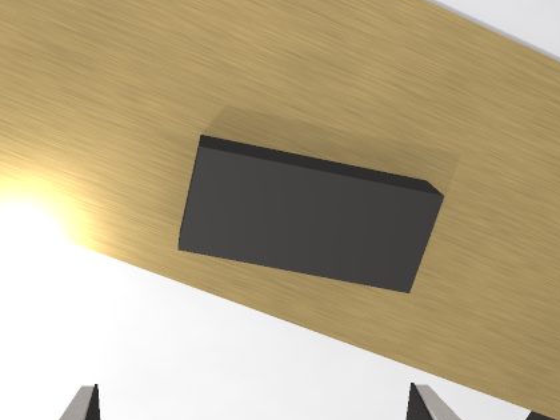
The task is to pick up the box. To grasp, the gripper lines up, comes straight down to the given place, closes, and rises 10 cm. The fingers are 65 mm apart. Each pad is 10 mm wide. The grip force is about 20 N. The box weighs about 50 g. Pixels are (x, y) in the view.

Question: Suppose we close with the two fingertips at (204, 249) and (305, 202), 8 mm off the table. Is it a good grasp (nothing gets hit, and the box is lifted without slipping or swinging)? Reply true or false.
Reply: false
